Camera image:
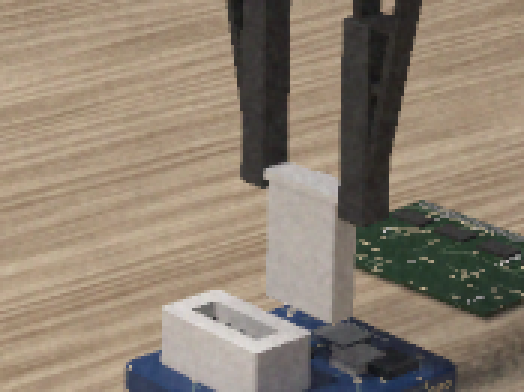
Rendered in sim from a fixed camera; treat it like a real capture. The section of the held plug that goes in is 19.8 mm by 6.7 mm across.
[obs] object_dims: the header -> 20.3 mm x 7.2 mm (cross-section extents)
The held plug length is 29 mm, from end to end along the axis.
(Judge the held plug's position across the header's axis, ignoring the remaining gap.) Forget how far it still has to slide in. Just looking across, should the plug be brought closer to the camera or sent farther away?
closer

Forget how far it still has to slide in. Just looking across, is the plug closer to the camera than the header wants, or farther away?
farther away

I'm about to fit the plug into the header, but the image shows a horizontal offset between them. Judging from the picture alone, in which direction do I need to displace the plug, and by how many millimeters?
Left, 15.4 mm.

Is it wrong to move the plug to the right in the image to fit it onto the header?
Yes
